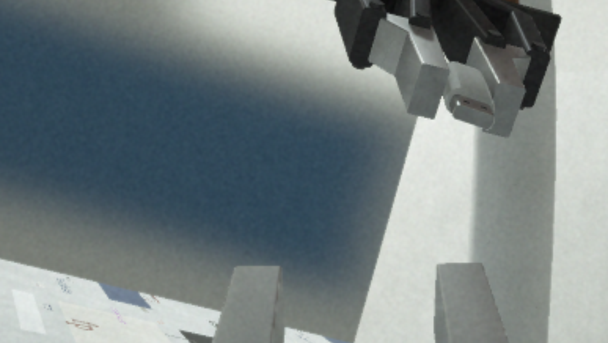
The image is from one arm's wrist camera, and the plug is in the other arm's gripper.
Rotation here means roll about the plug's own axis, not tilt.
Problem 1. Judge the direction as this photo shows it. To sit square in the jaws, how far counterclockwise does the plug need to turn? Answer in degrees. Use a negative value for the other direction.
5
